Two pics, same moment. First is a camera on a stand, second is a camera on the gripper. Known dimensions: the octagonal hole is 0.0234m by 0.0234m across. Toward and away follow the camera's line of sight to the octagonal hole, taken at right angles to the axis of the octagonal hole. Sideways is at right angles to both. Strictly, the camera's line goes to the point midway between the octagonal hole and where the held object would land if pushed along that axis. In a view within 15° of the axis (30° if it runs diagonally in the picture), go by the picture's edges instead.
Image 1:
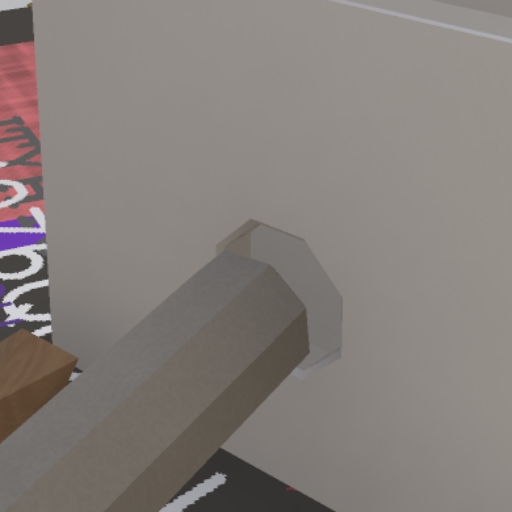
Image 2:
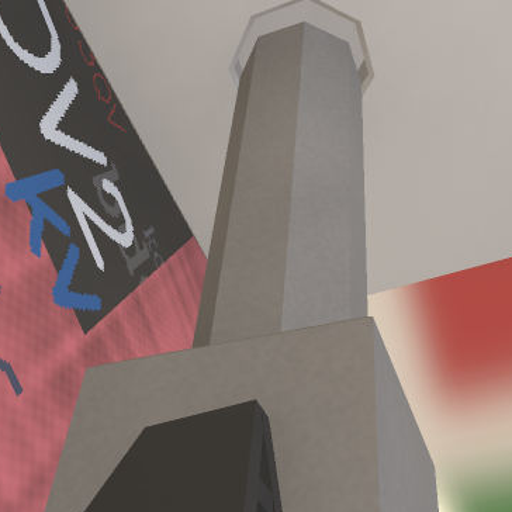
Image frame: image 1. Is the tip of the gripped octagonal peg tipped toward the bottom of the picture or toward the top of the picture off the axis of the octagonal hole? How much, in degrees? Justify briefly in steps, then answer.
Tip at (256, 307)
50 mm back along its center line: (48, 506)
If it were straight, that would be at (19, 456)
The difference has a component of 57.4 px toward the bottom of the picture
At about 7.78 px/mm, that's 57.4 / 7.78 = 7.4 mm
Its rear end leans asin(7.4 / 50) = 9° that way, so its tip points toward the top of the picture
Answer: 9 degrees up

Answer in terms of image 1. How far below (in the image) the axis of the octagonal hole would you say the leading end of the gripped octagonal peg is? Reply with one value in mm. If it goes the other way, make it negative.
-0.6

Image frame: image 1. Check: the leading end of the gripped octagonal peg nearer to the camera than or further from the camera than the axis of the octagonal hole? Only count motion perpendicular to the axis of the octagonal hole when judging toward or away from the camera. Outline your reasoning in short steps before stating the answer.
Image 1: tip at (256, 307), octagonal hole at (276, 299)
Image 2: tip at (301, 77), octagonal hole at (301, 72)
Let g be the gap along the axis, d the offset away from image 1's camera, and s the offset downward in image 1
s ≈ -0.6 mm
In image 1 it looks 3.3 mm out along the axis: 0.74 g + 0.68 d = 3.3
In image 2 it looks 0.7 mm out along the axis: 0.4 g - 0.5 d + 0.77 s = 0.7
Solving: g = 3.8 mm, d = 0.7 mm
Answer: further
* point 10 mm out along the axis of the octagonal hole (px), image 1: (236, 324)
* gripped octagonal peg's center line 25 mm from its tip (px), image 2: (294, 164)
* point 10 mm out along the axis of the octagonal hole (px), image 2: (304, 96)
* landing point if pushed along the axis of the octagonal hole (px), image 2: (300, 68)
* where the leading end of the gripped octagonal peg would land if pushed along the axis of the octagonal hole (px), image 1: (272, 297)

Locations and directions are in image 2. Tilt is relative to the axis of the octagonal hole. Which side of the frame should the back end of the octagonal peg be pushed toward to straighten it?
Right

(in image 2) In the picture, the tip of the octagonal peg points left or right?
right
